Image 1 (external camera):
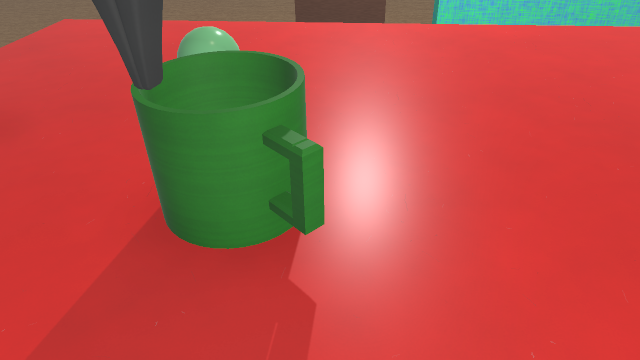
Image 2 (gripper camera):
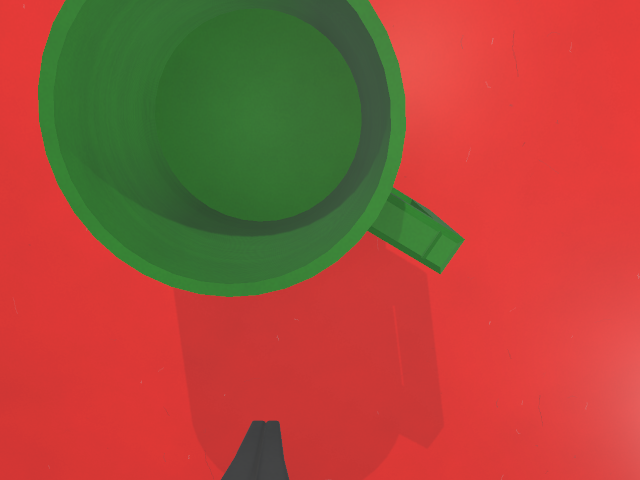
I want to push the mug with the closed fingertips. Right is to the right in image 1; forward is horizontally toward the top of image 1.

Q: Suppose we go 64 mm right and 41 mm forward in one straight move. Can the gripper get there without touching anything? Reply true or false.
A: true
